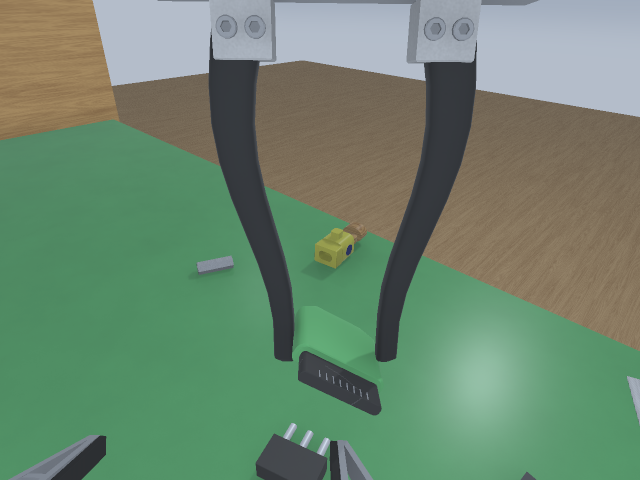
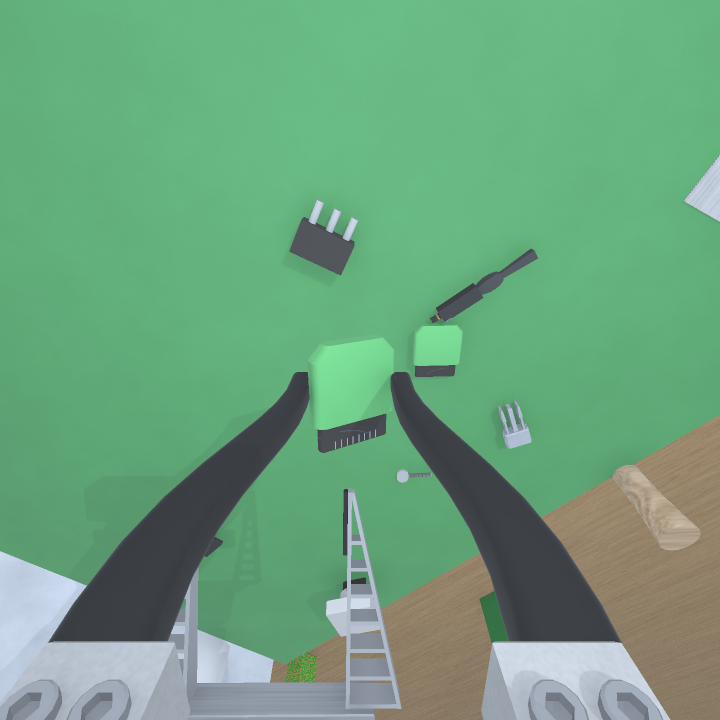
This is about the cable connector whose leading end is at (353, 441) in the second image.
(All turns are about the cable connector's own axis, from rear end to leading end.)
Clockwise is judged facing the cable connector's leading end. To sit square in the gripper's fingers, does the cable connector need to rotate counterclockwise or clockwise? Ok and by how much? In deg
counterclockwise, 29.8°
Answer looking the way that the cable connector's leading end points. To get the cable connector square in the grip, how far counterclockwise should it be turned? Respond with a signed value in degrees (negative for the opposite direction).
-29.8
